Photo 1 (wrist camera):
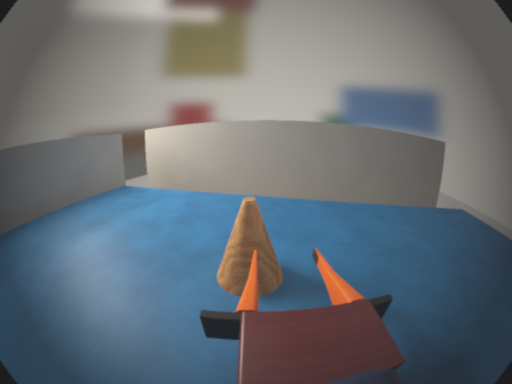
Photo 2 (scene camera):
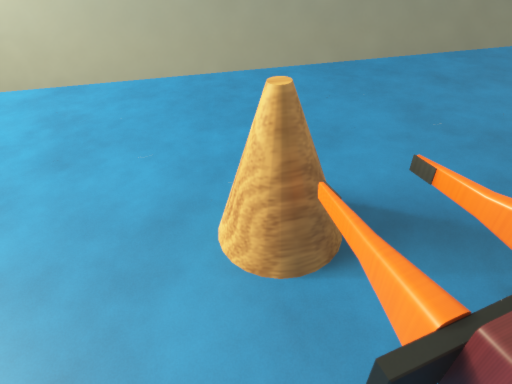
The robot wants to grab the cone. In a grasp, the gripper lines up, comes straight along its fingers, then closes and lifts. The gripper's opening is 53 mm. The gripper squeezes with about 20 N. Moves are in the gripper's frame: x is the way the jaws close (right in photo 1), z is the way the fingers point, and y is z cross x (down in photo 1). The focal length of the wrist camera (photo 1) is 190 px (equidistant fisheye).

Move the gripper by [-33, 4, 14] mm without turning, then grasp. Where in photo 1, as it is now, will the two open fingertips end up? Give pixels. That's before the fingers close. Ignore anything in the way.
[225, 248] and [277, 249]

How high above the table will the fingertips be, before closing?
49 mm

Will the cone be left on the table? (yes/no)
yes
